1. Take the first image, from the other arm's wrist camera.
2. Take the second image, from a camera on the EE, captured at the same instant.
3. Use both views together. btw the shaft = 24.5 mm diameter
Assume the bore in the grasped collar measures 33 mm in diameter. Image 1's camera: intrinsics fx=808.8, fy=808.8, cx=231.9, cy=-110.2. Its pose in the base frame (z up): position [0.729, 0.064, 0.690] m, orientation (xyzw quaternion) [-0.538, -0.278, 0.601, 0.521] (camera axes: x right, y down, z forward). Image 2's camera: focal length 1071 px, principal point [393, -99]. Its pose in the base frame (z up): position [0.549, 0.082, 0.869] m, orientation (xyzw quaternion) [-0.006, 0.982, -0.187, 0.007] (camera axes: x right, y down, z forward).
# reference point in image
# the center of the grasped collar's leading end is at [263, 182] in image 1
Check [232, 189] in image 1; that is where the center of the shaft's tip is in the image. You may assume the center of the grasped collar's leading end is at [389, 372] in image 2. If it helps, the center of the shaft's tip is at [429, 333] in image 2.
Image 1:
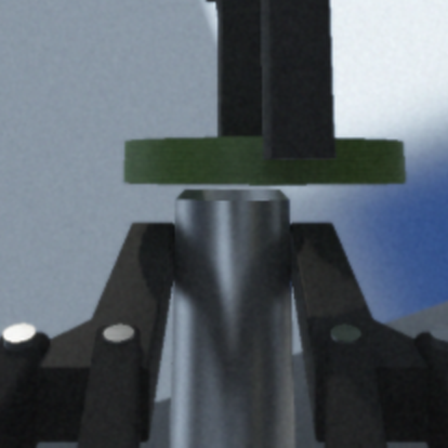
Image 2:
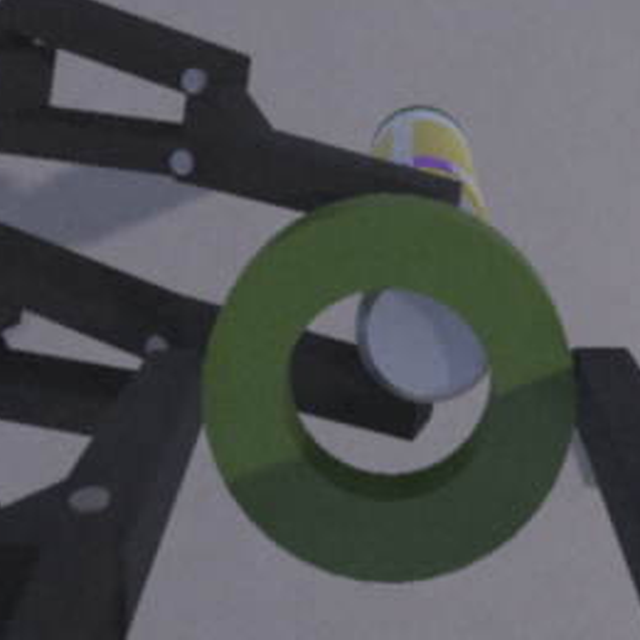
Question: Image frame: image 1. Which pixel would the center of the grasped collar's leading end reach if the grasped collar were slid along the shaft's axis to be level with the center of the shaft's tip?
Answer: [263, 189]
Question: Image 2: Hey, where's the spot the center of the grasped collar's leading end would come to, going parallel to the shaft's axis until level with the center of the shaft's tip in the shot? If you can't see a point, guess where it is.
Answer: [389, 368]
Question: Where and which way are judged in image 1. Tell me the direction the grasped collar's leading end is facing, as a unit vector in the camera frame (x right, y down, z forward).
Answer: [0.00, 0.95, -0.33]
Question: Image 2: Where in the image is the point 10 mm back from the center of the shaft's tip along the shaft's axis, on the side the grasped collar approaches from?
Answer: [430, 359]
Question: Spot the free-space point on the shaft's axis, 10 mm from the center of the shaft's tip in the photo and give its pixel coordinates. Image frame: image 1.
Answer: [232, 140]
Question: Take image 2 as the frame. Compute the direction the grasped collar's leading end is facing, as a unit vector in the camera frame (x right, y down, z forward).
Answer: [0.02, 0.01, 1.00]
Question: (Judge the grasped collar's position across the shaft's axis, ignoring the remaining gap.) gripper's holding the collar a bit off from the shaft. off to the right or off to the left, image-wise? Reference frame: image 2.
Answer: to the left
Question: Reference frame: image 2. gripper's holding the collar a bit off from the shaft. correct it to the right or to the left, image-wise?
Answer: to the right
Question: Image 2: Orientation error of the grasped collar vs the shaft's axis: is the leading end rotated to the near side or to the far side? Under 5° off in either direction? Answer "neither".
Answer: neither
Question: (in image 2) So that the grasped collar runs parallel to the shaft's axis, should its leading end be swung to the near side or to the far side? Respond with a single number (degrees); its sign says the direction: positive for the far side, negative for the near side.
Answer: 0
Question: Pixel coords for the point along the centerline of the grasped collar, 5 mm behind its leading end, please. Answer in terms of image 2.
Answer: [388, 385]
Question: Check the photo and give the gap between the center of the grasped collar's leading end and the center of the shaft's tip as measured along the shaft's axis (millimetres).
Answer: 1.3 mm
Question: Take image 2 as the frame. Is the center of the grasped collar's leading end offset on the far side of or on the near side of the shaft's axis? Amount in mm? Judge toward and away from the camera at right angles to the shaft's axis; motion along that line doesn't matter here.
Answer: far side, 5.8 mm
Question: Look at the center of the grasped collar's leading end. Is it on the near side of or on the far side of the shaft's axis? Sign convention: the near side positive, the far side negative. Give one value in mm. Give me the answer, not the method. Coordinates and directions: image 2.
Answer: -5.8
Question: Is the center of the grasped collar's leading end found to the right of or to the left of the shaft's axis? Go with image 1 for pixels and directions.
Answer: right
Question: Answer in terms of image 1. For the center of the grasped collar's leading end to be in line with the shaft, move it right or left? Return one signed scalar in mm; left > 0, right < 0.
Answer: +6.7
